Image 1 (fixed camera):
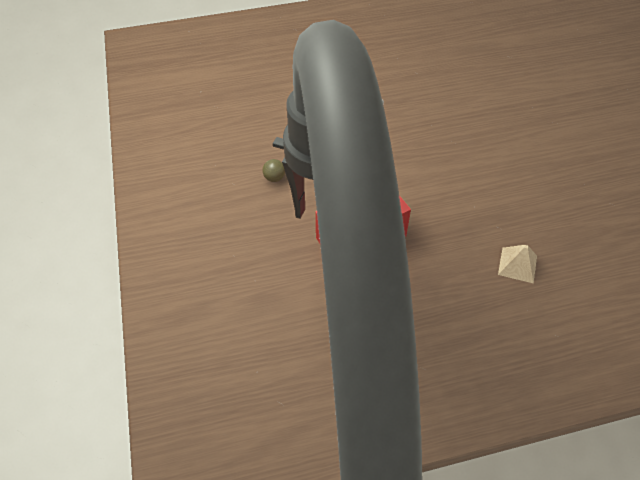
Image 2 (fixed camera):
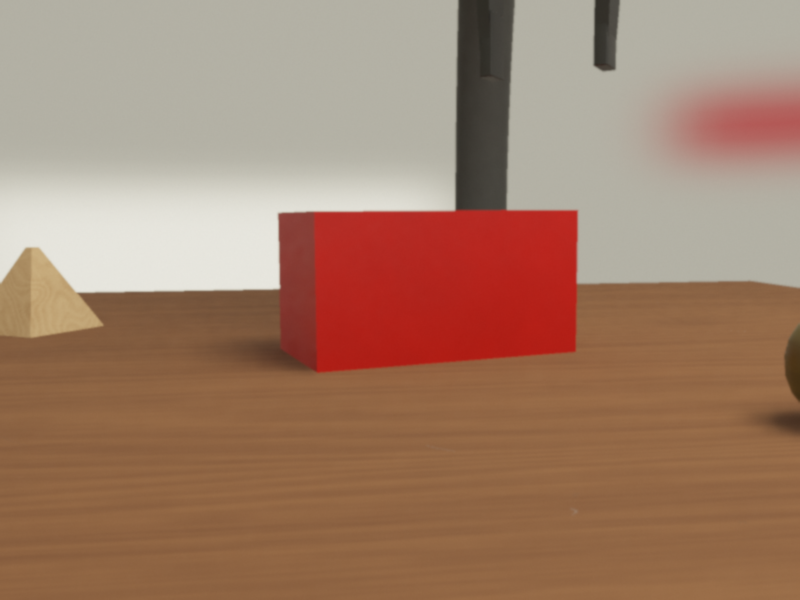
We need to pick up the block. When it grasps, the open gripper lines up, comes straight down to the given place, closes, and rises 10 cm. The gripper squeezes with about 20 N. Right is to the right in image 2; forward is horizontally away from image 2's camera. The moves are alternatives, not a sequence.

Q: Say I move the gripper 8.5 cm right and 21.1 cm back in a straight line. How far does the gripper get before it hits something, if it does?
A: All the way

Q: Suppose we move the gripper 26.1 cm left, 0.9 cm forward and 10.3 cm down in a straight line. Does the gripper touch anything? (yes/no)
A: yes

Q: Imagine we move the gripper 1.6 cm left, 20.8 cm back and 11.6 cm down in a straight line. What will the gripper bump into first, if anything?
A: Nothing

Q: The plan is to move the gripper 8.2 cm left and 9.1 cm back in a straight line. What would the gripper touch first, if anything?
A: Nothing
